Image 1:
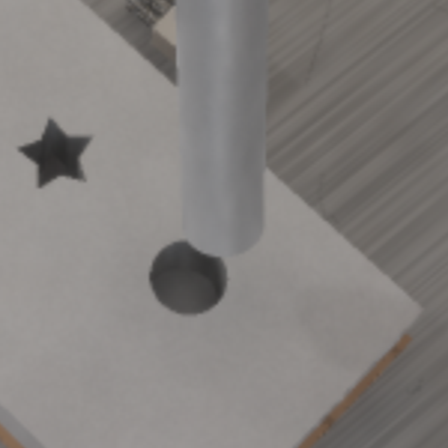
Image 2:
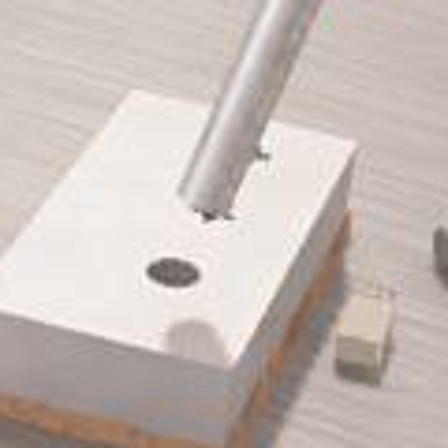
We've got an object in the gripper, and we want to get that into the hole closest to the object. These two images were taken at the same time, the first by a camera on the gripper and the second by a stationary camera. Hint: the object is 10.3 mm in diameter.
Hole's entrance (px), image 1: (188, 277)
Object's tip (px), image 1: (222, 224)
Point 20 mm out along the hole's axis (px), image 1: (199, 234)
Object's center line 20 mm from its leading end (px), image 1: (222, 118)
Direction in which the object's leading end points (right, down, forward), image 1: [0.07, 0.65, 0.76]
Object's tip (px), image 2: (202, 203)
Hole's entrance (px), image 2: (173, 272)
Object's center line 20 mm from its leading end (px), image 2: (246, 102)
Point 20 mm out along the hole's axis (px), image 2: (183, 178)
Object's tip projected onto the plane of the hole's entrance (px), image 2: (193, 279)
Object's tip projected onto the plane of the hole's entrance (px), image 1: (212, 259)

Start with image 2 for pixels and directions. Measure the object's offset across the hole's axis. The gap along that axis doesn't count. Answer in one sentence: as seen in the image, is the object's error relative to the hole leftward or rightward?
Its error is rightward.

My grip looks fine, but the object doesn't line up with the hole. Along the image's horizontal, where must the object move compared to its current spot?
To the left of it.

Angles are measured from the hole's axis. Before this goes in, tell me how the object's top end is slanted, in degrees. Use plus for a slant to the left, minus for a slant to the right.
-17°

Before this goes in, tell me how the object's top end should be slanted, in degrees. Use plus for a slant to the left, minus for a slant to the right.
+17°

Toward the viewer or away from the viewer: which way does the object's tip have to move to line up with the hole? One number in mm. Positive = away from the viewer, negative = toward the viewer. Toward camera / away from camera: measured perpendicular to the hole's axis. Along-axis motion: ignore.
2

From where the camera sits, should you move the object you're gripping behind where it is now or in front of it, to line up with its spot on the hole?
Behind

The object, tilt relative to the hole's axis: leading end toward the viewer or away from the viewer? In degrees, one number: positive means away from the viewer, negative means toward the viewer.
-15

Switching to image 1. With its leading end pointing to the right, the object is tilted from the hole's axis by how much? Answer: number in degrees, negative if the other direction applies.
10
